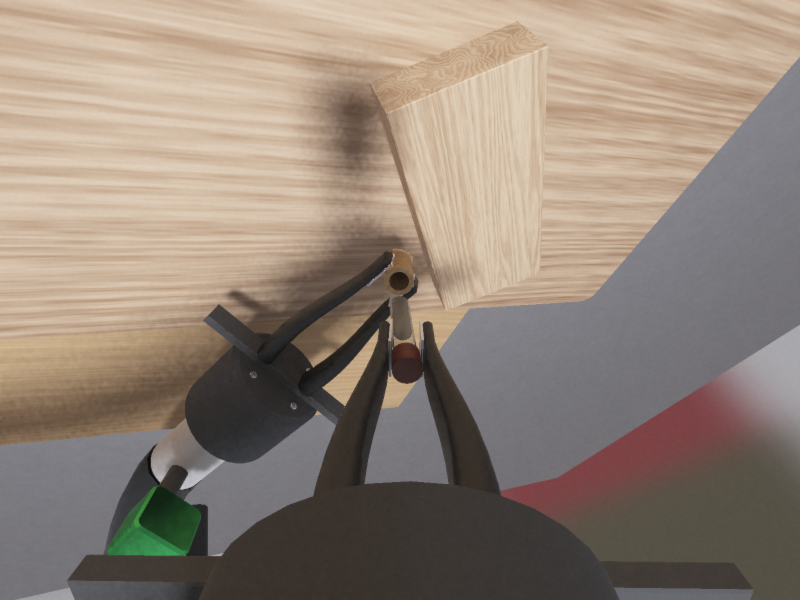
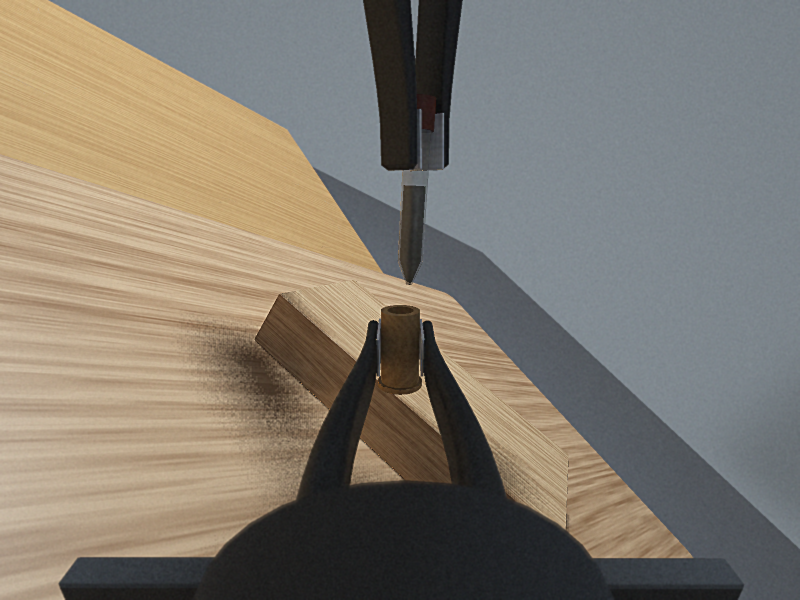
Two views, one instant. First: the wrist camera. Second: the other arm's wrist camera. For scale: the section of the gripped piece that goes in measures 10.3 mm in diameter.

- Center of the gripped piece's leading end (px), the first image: (398, 297)
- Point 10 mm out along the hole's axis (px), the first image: (399, 287)
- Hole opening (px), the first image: (399, 281)
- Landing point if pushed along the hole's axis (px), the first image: (398, 289)

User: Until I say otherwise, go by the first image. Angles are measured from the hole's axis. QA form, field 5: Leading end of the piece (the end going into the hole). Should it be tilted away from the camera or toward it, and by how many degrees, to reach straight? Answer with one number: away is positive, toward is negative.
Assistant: 2°

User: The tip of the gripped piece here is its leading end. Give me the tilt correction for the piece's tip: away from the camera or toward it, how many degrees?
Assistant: Away from the camera, 2°
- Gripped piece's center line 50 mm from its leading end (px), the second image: (416, 157)
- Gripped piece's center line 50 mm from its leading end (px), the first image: (404, 343)
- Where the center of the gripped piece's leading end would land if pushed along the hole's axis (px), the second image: (408, 312)
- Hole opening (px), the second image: (400, 310)
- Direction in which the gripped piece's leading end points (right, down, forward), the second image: [-0.05, 0.97, 0.25]
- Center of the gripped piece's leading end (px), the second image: (408, 284)

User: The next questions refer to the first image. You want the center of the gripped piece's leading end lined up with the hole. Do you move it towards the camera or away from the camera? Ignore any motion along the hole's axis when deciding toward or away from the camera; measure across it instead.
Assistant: Towards

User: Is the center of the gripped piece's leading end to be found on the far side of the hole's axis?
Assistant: Yes
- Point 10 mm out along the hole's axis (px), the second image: (400, 287)

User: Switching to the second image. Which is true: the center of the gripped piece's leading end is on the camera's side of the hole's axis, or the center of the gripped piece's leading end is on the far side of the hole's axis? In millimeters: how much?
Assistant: Camera's side, 4 mm

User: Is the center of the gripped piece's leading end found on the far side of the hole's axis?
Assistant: No
